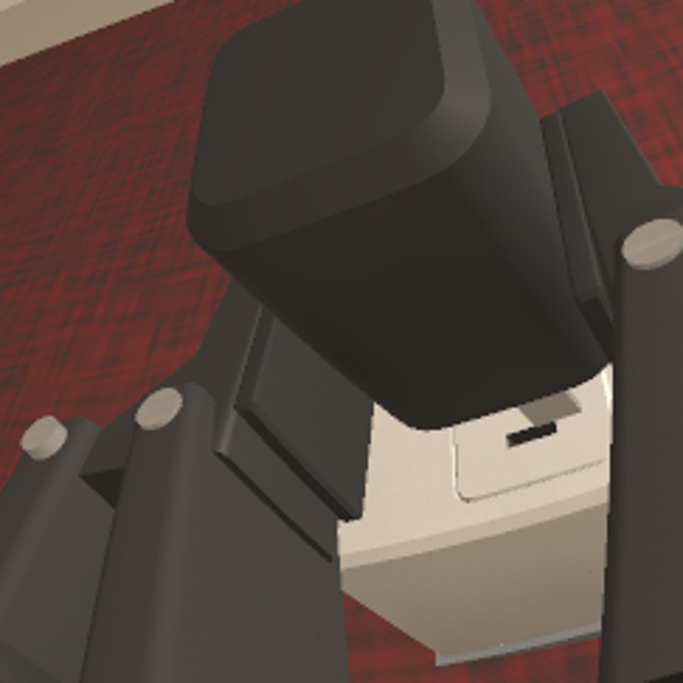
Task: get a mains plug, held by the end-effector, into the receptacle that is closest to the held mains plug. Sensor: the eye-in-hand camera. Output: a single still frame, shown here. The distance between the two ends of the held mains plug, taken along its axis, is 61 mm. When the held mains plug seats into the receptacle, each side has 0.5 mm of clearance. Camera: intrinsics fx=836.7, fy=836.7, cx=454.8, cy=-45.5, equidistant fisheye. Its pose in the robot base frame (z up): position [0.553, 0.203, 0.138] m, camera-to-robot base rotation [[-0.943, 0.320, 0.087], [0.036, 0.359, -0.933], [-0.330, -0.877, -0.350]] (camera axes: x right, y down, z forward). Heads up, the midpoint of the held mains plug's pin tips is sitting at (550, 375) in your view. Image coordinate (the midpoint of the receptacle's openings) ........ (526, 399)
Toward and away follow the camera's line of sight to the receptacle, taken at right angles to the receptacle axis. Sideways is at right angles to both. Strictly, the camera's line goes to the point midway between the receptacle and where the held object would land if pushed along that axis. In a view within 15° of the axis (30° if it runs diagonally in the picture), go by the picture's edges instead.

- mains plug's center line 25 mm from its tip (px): (477, 287)
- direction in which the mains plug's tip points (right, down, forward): [0.40, 0.76, 0.51]
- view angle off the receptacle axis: 41.7 deg
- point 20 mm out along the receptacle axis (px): (465, 315)
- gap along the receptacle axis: 5 mm
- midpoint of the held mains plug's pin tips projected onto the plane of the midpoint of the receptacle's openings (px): (563, 394)
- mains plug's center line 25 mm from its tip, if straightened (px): (469, 257)
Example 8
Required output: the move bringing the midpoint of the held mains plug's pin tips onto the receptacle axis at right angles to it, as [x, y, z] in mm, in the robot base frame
[5.3, -1.5, -0.6]
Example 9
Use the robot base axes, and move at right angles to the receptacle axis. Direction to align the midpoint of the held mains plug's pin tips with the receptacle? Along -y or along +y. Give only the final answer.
-y
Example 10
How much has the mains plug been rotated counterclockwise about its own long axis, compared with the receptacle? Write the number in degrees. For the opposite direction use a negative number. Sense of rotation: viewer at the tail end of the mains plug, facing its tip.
0.0
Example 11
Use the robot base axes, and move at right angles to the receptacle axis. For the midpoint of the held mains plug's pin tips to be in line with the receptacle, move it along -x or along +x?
+x
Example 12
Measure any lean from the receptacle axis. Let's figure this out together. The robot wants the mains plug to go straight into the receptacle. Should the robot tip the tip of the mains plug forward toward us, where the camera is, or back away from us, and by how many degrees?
Forward toward us, 10.9 degrees.
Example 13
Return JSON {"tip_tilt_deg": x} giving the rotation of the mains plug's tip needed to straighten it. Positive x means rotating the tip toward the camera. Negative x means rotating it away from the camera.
{"tip_tilt_deg": 10.9}
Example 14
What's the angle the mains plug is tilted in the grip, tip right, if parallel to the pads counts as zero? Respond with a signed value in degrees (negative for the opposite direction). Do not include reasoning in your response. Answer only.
-1.0
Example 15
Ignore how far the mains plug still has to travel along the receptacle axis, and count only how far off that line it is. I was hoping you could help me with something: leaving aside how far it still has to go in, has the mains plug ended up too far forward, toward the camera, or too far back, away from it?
forward
